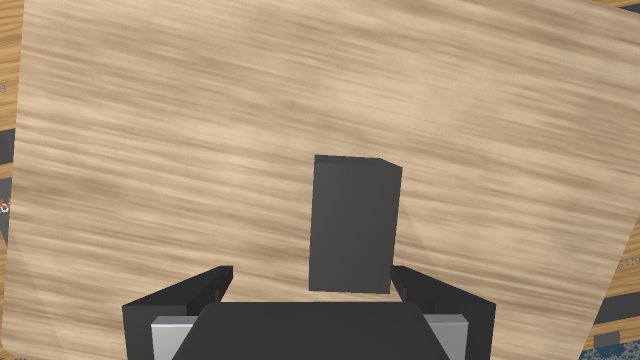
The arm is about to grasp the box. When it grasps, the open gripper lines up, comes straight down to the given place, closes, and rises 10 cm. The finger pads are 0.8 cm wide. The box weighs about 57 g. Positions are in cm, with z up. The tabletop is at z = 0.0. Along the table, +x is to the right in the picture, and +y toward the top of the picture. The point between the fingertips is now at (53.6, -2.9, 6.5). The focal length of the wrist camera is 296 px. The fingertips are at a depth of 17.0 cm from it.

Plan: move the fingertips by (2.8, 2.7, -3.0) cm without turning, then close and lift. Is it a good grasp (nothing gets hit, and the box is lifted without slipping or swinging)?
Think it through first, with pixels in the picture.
Open fingertips: (285, 211) and (420, 212)
Their height above the table: 3.5 cm
Way in: clear.
The fingers overlap it by 2.3 cm from their tips.
Width at the pads: 5.0 cm
Once gripped, the pads press on it head-on.
Weight: about 57 g
Center of mass: (348, 217), 0.6 cm horizontally from the middle of where it's gripped
The pads can hold that.
Answer: Yes.
